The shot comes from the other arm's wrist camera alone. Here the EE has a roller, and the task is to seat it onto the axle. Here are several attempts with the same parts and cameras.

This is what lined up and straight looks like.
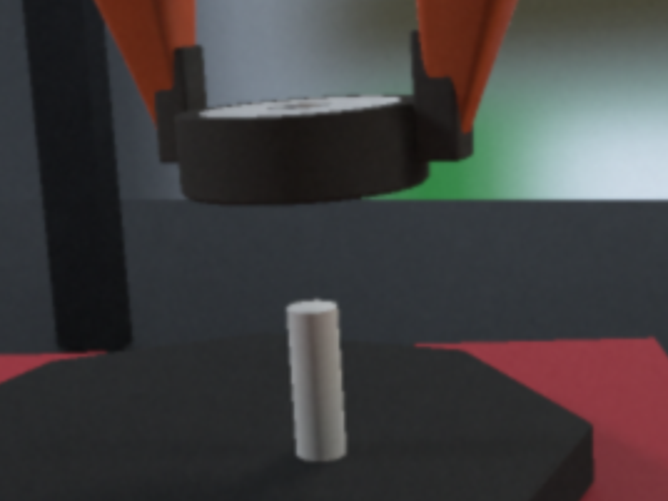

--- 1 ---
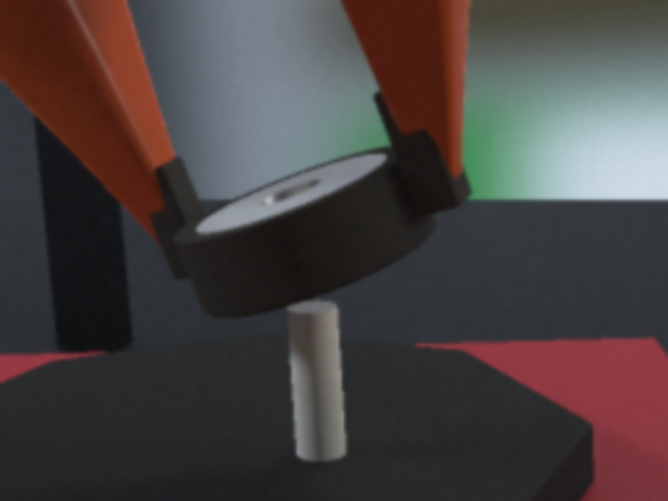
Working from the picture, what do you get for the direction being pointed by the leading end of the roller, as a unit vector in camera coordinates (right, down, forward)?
[0.37, 0.92, 0.14]
